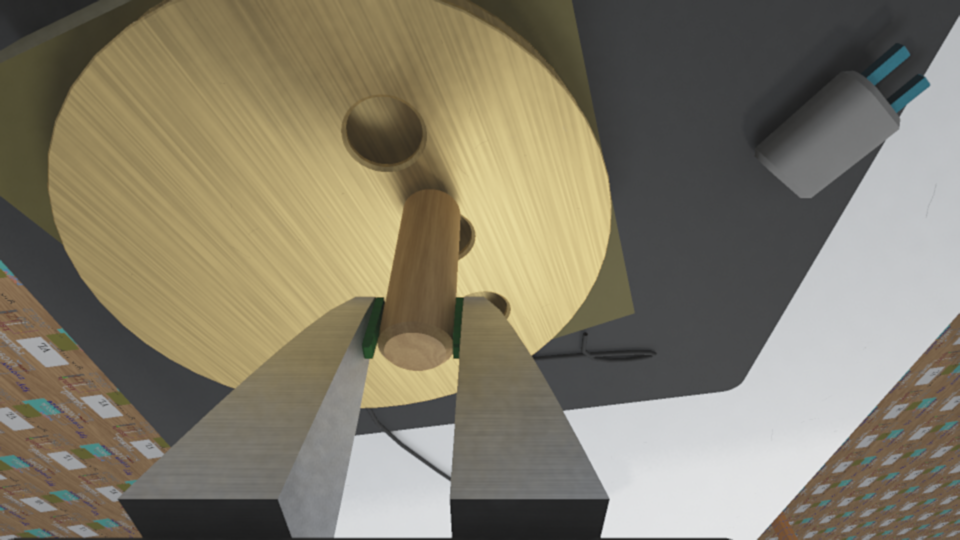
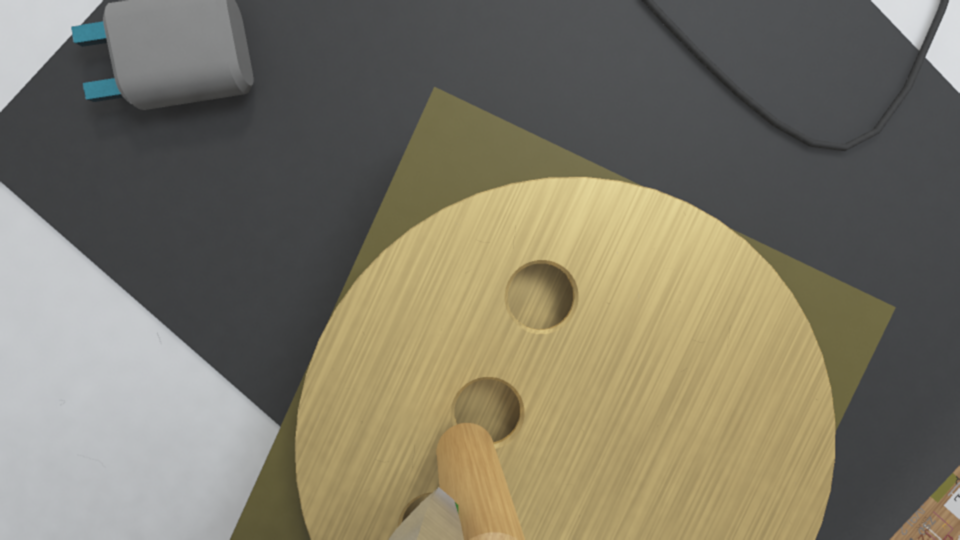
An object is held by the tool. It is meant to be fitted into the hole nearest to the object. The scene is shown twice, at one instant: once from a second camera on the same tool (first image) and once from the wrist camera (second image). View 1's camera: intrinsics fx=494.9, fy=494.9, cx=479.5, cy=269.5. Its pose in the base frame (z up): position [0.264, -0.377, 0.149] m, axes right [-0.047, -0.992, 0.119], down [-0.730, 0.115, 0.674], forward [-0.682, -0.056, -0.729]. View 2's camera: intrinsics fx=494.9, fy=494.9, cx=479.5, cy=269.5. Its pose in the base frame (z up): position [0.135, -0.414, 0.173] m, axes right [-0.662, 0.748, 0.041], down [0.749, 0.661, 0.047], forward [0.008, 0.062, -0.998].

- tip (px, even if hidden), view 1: (432,210)
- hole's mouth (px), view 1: (440,238)
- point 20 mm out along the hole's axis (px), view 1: (445,282)
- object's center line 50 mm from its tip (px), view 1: (416,344)
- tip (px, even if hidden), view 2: (464,447)
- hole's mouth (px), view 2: (487,413)
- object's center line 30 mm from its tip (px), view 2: (477,508)
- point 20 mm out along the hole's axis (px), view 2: (492,439)
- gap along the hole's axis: 1.0 mm
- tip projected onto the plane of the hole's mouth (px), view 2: (464,446)
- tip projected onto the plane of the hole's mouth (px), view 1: (432,208)
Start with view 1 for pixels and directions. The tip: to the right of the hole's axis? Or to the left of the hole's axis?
left
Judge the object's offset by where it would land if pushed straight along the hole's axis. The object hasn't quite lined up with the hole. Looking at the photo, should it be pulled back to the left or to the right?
It should be pulled back to the right.
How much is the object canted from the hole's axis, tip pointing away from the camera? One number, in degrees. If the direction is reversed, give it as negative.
0
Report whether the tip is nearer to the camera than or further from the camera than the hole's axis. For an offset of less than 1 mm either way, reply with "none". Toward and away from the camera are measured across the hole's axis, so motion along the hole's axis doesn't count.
nearer
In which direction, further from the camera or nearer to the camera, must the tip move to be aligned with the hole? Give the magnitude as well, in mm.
further, 11.8 mm
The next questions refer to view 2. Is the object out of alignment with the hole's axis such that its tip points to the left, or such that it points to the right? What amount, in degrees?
left, 5°
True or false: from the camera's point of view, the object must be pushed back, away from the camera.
False
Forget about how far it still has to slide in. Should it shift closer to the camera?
Yes
